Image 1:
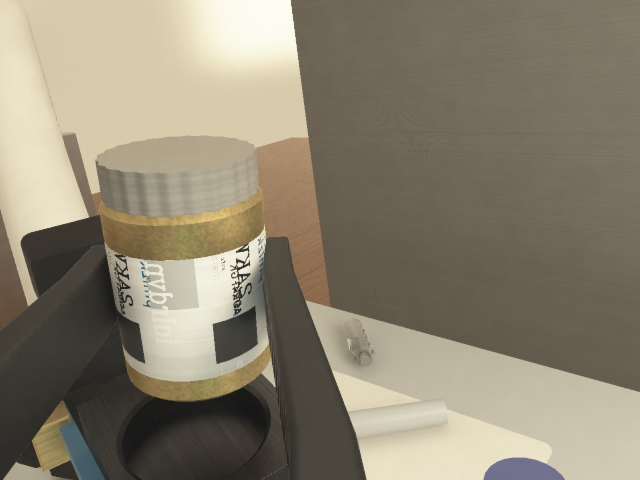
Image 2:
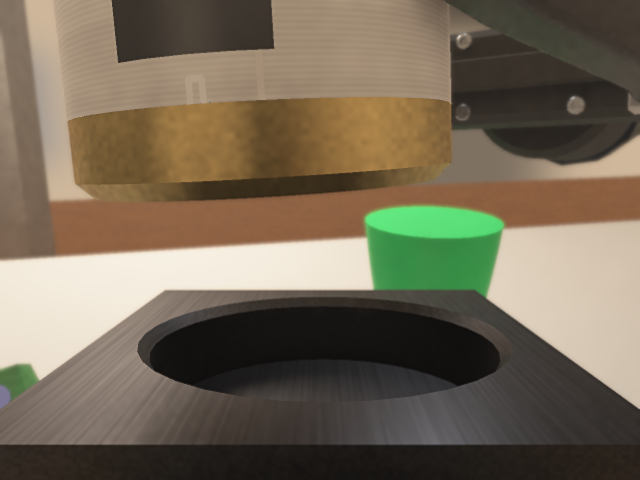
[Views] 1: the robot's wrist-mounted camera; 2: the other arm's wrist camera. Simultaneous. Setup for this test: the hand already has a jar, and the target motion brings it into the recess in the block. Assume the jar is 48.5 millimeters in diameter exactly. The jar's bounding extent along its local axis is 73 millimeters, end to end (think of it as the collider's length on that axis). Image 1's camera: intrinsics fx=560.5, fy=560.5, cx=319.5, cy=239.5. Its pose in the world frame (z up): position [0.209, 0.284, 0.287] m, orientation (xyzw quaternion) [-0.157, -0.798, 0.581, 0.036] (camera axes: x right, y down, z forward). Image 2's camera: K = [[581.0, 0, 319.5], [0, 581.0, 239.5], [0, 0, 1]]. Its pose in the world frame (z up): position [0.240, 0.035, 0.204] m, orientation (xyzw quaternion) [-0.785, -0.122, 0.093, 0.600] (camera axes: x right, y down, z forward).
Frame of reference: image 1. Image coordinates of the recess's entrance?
(195, 425)
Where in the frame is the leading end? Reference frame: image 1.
(201, 360)
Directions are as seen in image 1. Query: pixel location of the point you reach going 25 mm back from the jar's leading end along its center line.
(194, 295)
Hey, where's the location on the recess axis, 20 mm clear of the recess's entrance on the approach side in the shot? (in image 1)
(187, 380)
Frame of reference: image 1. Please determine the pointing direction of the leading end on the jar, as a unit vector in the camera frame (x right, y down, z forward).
[0.01, 0.92, 0.38]
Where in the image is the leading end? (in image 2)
(268, 185)
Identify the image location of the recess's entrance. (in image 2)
(324, 333)
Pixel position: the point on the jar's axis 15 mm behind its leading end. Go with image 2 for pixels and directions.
(261, 71)
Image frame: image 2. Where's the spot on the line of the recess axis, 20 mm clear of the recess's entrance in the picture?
(324, 197)
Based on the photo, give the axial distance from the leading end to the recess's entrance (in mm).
21.8
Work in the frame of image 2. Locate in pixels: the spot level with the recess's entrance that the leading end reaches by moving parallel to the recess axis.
(270, 342)
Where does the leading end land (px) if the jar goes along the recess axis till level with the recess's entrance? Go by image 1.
(209, 408)
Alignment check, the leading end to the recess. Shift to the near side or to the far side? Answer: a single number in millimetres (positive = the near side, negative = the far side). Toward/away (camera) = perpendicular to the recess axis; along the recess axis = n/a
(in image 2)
-4.5
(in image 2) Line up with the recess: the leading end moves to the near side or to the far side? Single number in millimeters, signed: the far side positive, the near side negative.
4.5
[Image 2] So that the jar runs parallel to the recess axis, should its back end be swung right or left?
right
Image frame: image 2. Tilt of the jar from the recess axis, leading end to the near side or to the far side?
far side
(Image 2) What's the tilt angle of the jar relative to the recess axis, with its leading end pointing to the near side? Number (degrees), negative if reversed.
-2
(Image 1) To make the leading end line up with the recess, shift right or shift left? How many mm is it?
5.7 mm left
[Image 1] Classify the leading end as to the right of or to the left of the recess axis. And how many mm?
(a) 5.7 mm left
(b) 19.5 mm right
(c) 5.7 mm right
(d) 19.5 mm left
c
